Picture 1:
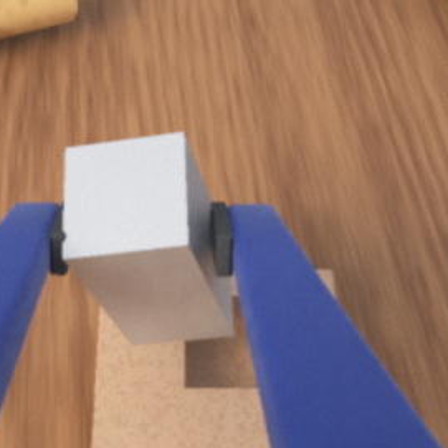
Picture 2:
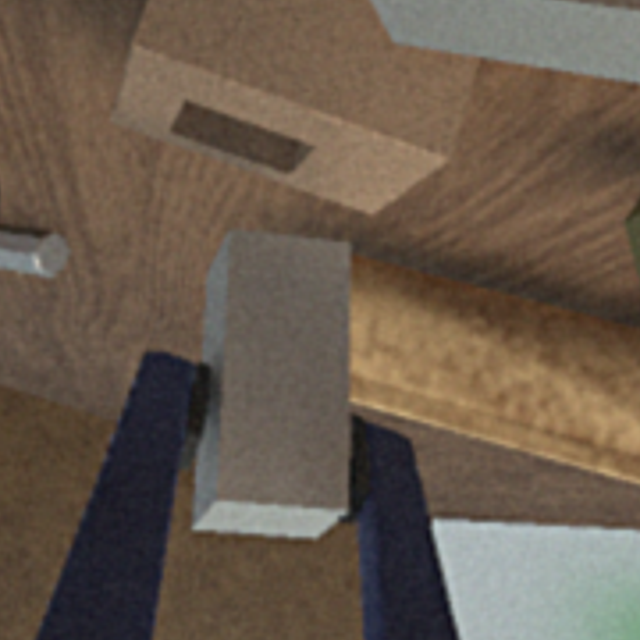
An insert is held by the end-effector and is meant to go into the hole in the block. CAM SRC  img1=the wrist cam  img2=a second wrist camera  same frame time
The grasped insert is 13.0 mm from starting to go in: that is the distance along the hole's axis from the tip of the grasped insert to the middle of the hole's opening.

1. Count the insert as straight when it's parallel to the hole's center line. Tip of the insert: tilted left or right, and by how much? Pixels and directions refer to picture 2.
Left by 14°

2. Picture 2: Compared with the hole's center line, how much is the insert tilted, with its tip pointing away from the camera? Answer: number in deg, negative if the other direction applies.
13

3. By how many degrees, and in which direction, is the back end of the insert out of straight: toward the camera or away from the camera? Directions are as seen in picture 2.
13°, toward the camera

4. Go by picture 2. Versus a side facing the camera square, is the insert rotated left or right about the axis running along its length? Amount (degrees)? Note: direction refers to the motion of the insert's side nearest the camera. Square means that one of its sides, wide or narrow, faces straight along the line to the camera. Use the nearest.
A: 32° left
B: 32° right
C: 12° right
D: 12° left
C

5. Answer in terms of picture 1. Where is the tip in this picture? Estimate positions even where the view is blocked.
[181, 292]

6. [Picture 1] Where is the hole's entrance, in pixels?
[238, 340]

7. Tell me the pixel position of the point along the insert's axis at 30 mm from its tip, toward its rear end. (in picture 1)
[129, 203]

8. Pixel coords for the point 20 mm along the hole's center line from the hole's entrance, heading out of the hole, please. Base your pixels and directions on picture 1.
[245, 262]

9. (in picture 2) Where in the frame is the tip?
[277, 258]

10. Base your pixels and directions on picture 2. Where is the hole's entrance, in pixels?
[239, 139]

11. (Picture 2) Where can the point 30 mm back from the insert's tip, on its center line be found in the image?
[269, 499]

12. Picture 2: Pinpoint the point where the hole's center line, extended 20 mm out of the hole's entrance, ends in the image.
[190, 288]

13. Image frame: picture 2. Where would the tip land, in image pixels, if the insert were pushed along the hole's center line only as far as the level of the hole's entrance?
[307, 162]

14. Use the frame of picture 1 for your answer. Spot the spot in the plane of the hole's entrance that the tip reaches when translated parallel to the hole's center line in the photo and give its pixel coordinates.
[180, 341]
